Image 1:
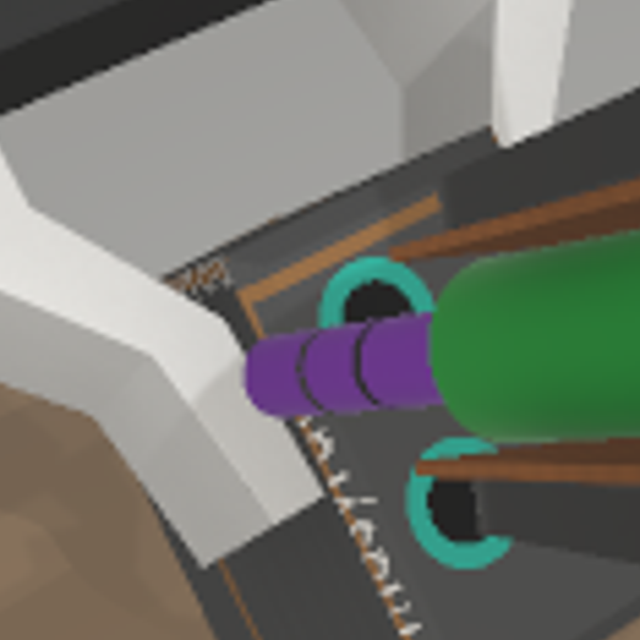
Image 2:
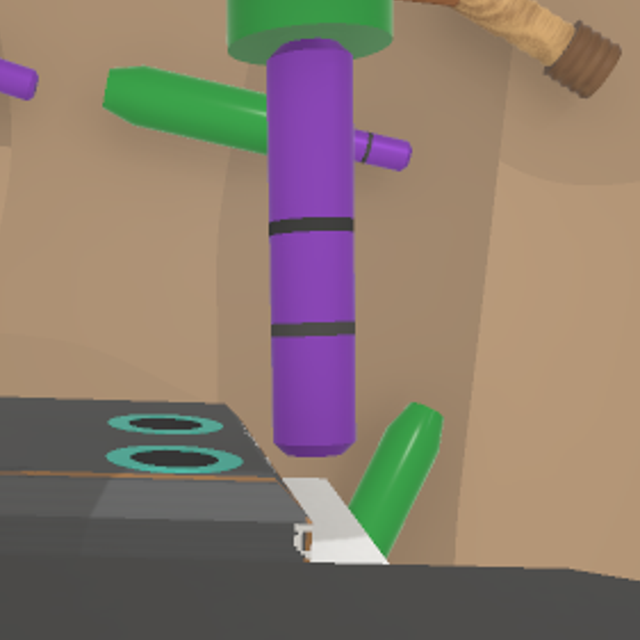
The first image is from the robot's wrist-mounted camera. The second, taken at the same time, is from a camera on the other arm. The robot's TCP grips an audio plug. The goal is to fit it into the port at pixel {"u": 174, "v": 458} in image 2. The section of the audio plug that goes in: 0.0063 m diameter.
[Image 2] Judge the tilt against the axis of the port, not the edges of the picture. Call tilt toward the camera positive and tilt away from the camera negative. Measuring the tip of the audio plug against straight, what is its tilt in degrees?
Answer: +4°
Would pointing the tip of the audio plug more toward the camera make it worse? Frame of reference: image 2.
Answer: Yes
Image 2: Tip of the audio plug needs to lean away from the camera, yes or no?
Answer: Yes
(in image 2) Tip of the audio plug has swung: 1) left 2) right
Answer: 2
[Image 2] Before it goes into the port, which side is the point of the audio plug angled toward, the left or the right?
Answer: It's angled toward the right.
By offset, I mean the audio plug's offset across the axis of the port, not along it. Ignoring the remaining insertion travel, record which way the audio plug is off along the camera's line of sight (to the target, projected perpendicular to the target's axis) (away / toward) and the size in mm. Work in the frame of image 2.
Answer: Away, 1 mm
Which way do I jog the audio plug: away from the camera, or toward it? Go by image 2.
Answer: toward
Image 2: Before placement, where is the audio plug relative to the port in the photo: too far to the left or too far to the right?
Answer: It's too far to the right.
